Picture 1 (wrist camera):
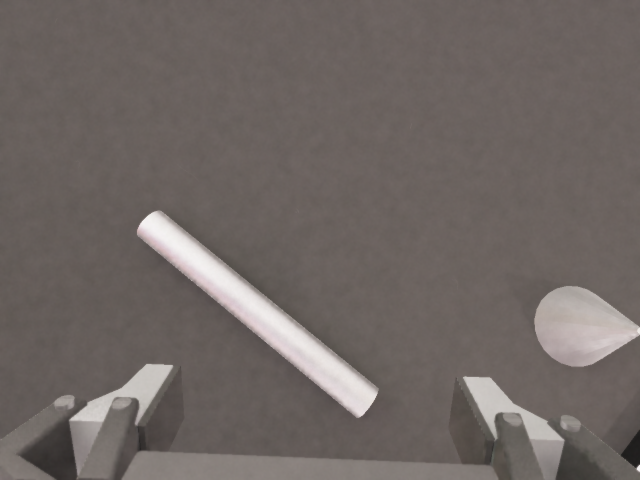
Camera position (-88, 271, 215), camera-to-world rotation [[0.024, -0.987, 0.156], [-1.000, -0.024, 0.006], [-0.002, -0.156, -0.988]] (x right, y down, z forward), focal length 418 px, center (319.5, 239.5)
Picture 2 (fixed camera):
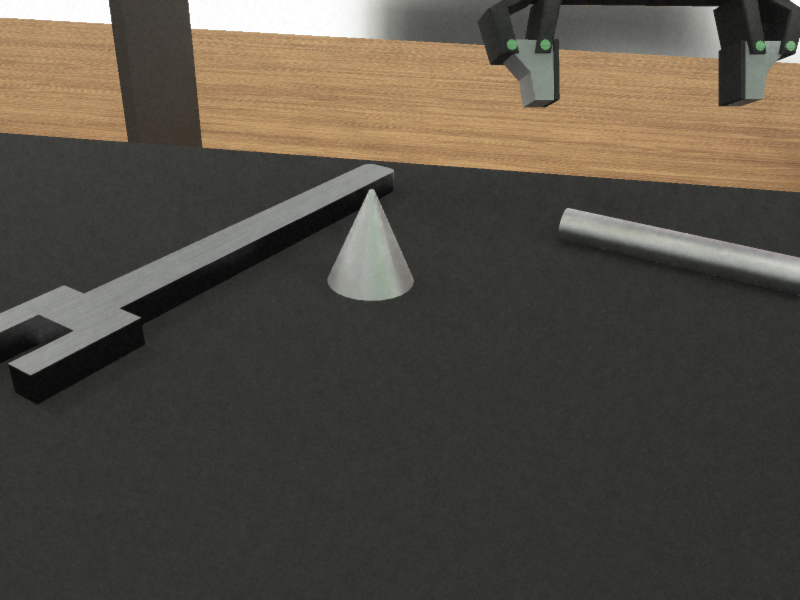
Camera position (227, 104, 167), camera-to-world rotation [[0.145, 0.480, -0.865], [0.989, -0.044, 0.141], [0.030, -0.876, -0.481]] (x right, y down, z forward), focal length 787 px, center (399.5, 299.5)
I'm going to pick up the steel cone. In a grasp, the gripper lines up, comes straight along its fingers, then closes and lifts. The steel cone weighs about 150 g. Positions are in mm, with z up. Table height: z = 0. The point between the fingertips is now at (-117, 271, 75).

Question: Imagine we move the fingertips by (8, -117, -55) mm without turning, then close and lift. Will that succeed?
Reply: No

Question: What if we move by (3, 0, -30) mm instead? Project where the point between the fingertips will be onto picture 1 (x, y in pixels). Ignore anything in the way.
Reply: (317, 373)

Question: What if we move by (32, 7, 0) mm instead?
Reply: (299, 296)

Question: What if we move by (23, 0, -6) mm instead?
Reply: (318, 323)
